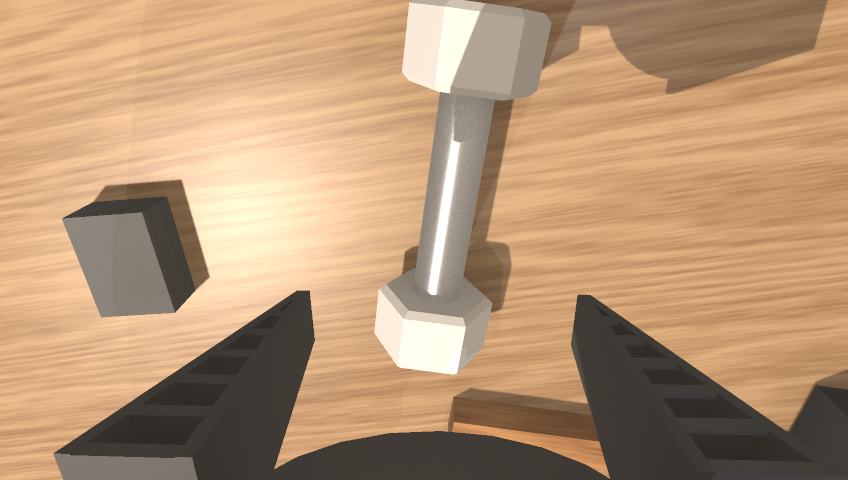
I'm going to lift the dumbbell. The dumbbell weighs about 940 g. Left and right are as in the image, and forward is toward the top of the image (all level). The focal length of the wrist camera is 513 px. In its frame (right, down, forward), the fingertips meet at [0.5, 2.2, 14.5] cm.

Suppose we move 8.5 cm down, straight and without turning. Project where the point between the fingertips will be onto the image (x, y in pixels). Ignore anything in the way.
[443, 212]

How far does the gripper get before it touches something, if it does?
All the way
